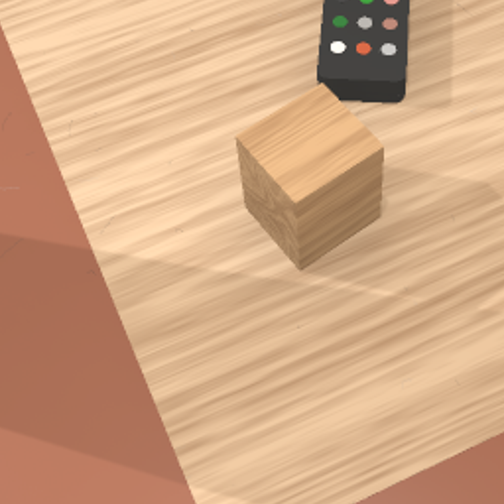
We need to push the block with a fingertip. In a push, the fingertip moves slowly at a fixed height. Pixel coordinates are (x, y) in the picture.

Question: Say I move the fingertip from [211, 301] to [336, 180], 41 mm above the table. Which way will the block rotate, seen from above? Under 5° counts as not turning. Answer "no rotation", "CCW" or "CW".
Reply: CCW
